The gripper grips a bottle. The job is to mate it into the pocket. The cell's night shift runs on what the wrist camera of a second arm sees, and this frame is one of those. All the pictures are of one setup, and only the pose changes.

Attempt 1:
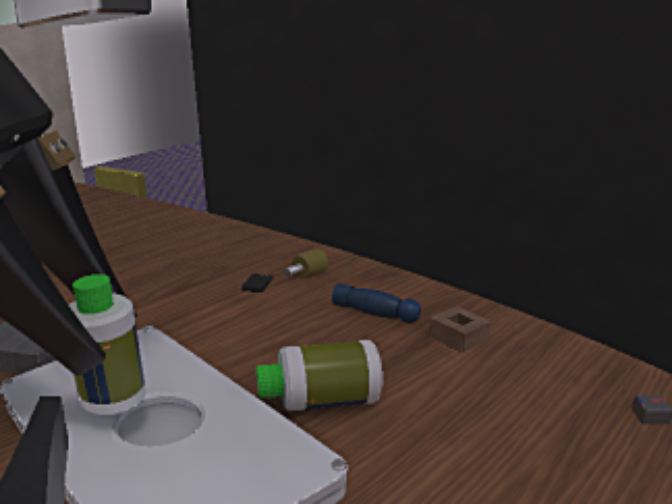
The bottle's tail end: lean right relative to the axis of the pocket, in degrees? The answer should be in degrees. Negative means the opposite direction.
0

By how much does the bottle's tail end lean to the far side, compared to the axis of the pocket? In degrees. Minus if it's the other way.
0

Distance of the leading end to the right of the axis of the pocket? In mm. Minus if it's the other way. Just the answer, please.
-19.6

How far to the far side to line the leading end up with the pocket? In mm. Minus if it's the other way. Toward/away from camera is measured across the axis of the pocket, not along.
-7.7
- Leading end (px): [113, 397]
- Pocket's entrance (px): [158, 417]

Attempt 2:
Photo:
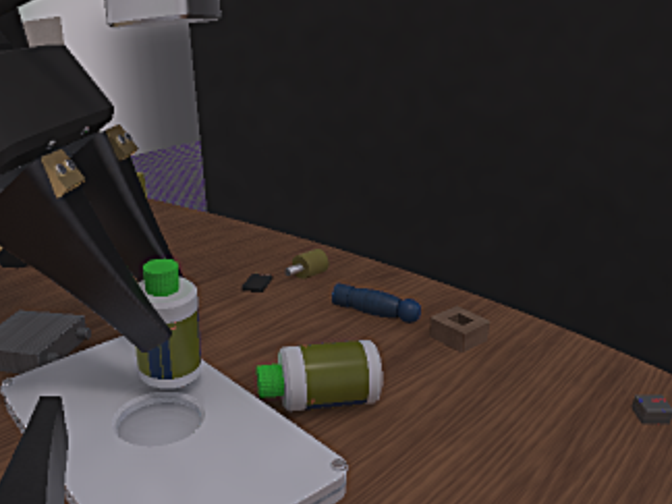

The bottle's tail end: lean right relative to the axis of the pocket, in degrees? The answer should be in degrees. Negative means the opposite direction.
2

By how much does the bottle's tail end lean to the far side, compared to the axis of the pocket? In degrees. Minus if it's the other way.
-5

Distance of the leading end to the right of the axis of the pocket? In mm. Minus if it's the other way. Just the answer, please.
9.3

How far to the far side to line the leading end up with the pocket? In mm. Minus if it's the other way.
-29.2
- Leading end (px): [170, 372]
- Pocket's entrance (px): [158, 417]

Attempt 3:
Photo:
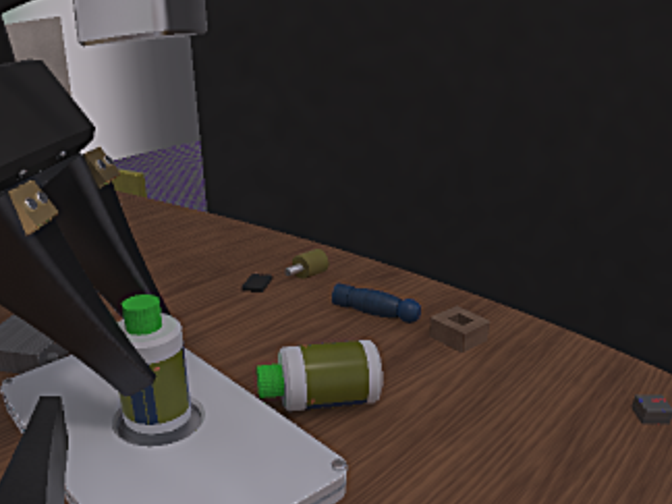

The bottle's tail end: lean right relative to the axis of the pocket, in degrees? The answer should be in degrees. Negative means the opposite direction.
0

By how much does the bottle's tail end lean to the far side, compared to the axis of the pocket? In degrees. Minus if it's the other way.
0

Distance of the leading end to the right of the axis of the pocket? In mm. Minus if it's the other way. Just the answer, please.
0.0

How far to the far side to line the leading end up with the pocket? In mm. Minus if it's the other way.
0.0
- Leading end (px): [158, 417]
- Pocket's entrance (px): [158, 417]

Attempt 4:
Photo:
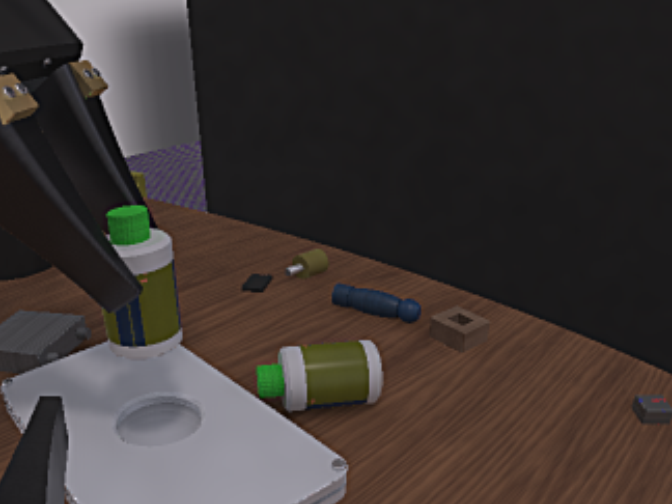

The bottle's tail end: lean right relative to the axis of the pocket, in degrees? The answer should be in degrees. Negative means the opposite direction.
0

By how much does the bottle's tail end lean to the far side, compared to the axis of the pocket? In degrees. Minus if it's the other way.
0

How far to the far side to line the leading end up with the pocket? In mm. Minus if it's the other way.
3.3
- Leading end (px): [146, 343]
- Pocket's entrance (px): [158, 417]

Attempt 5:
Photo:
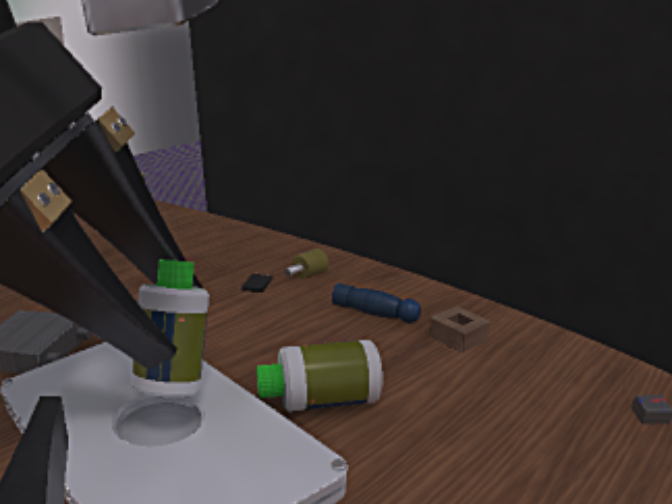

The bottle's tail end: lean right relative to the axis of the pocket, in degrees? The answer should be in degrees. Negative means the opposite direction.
13

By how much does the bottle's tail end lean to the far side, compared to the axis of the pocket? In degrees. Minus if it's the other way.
17

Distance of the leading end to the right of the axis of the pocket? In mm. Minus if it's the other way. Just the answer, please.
5.5

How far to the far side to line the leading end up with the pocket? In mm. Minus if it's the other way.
-3.9
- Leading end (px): [165, 389]
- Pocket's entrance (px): [158, 417]

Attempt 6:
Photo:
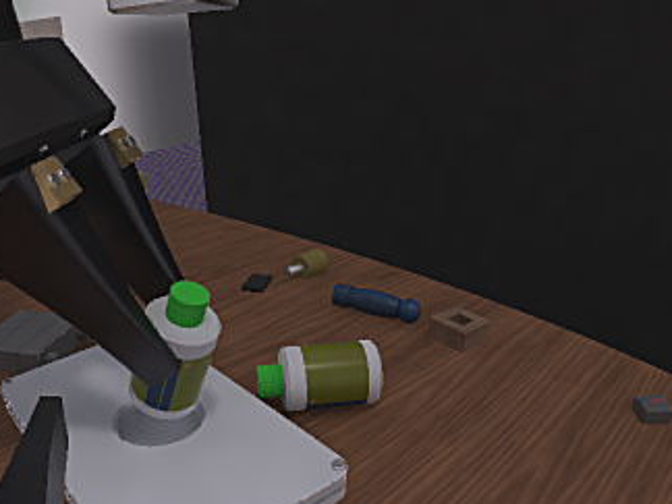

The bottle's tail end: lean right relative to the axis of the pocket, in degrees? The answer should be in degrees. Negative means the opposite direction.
16

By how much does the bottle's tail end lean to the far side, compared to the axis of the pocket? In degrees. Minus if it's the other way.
-15

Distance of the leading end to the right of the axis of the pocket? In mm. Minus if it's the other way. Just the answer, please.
3.4

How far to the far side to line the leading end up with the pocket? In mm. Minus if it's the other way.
1.3
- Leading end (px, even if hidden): [162, 396]
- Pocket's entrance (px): [158, 417]

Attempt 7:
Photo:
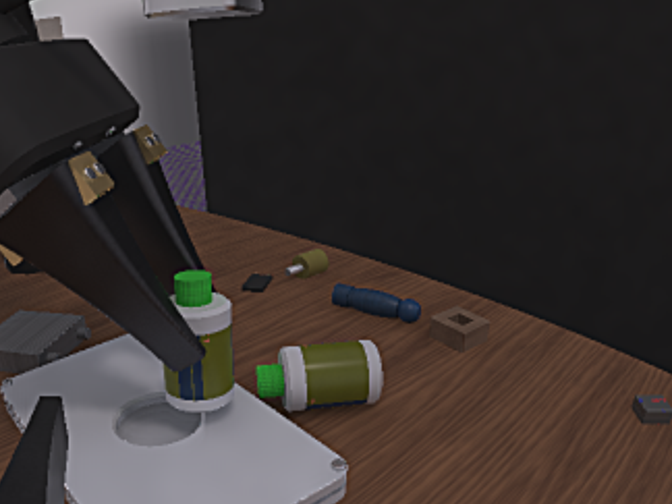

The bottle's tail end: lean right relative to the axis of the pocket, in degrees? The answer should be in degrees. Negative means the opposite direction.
2

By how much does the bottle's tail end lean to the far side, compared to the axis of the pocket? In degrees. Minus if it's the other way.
5

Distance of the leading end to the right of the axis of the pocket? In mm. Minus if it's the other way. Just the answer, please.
21.3

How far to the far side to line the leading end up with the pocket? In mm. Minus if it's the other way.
-1.1
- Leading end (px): [200, 397]
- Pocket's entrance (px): [158, 417]

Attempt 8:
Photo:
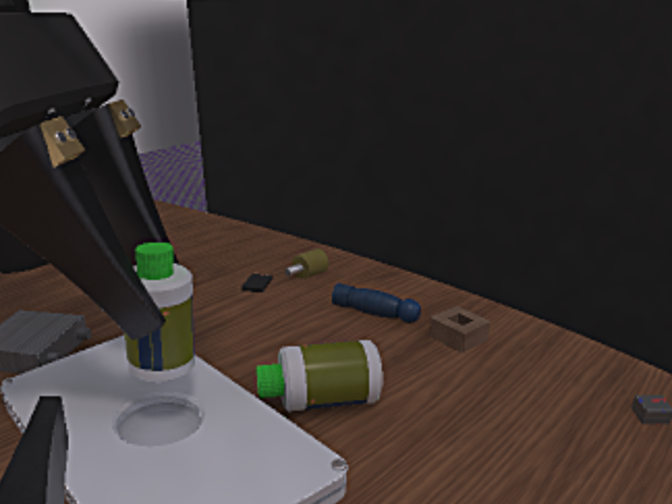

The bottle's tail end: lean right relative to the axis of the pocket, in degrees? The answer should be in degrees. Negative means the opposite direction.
4

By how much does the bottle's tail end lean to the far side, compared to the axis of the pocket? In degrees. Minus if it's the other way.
-1

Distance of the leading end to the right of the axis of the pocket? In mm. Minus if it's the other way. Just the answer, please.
5.2

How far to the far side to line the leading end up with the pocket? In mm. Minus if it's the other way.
-14.7
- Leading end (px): [161, 366]
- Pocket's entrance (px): [158, 417]
